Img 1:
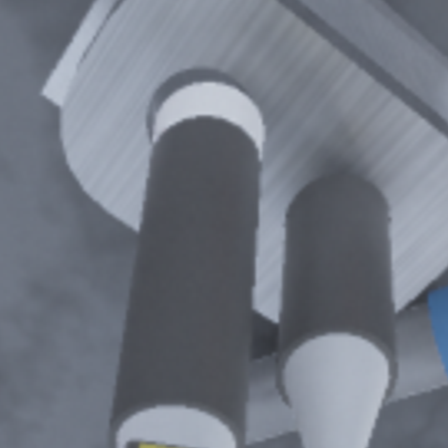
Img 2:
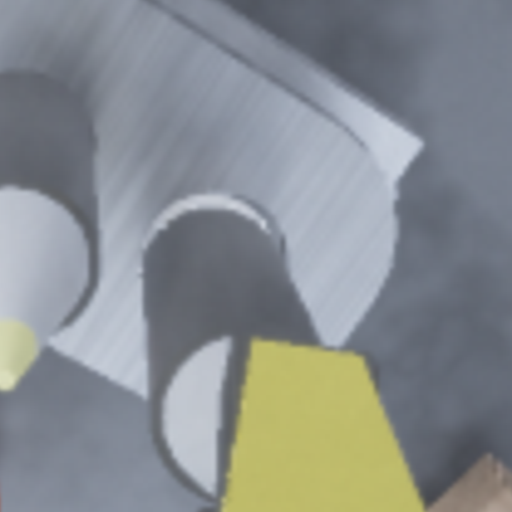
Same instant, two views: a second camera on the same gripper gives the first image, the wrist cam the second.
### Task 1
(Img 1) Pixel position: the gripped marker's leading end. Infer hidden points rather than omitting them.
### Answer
(209, 129)
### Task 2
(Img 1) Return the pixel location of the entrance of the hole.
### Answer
(201, 123)
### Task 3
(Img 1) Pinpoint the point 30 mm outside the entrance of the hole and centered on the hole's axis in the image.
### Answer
(180, 228)
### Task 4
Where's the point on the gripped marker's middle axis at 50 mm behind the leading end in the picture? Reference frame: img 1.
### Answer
(184, 369)
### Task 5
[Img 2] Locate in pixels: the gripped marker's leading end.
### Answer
(208, 261)
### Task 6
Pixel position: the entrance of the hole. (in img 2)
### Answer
(218, 259)
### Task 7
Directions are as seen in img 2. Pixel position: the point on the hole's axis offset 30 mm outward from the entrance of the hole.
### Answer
(244, 357)
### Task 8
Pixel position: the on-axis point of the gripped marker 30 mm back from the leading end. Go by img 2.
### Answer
(224, 321)
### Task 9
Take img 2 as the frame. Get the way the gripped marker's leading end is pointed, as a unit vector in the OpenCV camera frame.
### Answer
[-0.08, -0.37, 0.93]
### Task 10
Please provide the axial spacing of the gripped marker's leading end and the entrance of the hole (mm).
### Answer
1 mm
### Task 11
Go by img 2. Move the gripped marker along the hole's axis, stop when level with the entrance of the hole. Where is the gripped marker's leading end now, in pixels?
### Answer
(207, 257)
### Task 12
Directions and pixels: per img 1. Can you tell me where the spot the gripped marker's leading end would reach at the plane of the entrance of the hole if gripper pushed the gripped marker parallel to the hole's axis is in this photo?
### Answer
(209, 125)
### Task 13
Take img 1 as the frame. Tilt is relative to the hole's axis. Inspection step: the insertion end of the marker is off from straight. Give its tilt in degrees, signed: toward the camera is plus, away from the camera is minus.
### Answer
8°
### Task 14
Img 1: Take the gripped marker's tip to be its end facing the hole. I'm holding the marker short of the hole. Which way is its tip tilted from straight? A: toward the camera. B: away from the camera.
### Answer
A
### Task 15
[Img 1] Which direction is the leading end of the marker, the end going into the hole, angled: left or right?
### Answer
left
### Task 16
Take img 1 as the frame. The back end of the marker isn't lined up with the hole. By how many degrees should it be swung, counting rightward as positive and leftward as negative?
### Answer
-3°
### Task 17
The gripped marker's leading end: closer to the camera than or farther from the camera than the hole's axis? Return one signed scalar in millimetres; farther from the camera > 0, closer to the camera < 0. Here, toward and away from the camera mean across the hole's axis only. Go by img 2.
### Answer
-1
